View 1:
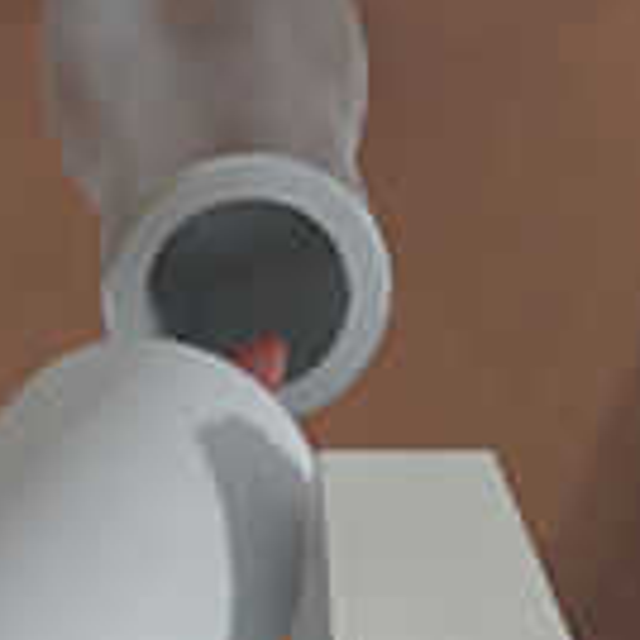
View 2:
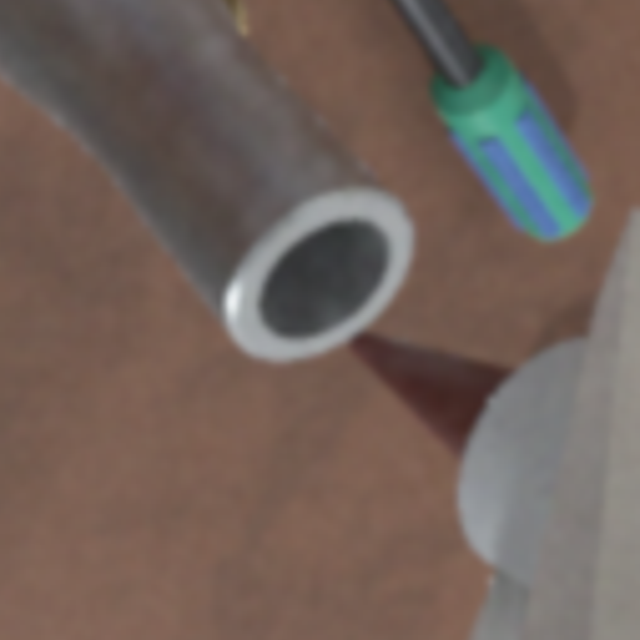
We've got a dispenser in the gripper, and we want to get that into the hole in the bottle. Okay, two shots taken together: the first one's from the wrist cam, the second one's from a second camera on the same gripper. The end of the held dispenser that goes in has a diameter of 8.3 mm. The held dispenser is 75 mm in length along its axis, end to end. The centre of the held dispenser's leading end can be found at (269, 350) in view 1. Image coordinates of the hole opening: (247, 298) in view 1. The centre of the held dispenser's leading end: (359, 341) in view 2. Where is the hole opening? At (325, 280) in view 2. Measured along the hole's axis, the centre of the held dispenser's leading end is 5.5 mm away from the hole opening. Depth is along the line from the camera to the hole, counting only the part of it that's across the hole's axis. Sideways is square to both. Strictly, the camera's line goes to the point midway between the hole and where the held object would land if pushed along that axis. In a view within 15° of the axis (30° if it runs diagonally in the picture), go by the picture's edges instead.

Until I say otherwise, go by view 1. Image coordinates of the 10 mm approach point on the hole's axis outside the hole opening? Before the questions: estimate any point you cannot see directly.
(261, 371)
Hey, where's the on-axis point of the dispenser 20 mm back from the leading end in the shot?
(147, 513)
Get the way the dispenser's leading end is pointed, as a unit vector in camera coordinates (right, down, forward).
[0.32, -0.46, 0.83]
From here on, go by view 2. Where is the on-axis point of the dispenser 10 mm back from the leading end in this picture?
(458, 399)
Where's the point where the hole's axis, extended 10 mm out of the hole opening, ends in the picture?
(411, 376)
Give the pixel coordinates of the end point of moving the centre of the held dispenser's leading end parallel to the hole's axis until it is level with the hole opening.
(314, 290)
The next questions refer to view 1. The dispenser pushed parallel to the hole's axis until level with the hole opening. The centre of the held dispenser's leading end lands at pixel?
(261, 311)
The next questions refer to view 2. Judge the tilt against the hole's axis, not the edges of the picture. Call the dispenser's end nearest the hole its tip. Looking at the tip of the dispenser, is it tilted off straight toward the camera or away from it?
Away
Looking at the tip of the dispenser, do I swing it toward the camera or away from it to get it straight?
Toward
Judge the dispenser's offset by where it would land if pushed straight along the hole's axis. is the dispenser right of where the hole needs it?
no
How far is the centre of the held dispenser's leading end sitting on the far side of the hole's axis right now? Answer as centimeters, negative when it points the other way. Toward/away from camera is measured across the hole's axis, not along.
0.01
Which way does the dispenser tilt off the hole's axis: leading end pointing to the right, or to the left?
left
